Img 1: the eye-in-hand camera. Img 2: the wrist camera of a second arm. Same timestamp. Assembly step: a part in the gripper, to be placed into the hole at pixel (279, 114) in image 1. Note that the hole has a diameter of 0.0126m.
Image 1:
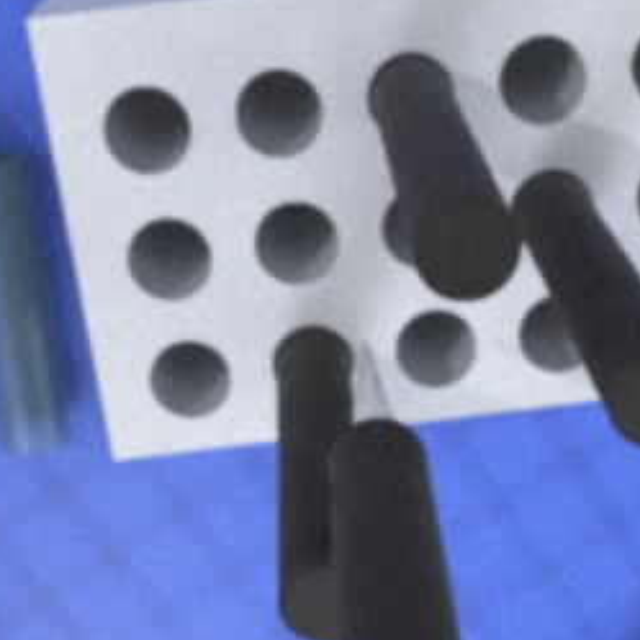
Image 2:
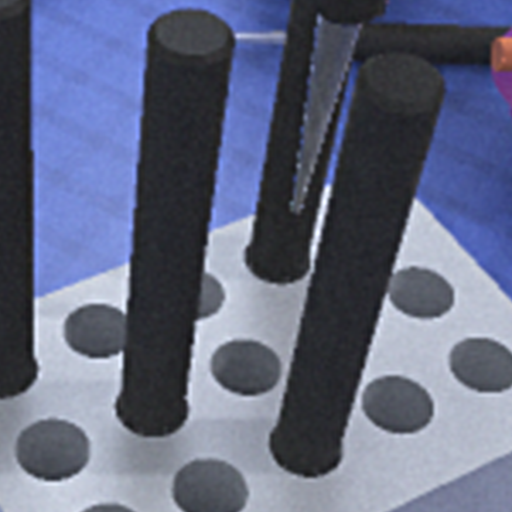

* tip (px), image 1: (364, 345)
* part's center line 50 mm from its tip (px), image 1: (381, 489)
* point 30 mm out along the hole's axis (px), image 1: (279, 162)
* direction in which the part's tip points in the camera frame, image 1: [-0.04, -0.44, 0.90]
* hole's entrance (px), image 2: (397, 404)
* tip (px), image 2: (295, 211)
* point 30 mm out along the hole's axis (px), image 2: (436, 288)
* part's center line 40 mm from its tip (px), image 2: (341, 13)
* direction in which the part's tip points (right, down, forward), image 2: [-0.07, 0.59, 0.81]
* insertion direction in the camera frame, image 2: [-0.05, 0.60, 0.80]
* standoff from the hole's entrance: 26.2 mm
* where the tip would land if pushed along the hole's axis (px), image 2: (274, 314)
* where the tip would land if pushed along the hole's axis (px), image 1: (356, 288)
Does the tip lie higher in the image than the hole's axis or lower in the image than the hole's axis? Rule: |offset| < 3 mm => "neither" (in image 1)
lower
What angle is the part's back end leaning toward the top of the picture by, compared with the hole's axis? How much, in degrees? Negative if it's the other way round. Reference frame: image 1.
0.9
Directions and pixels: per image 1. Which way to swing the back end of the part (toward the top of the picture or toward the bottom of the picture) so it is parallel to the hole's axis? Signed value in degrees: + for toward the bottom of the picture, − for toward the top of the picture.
0.9
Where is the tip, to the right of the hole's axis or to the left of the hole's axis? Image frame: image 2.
left
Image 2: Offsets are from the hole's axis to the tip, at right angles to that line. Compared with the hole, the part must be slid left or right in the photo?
Right
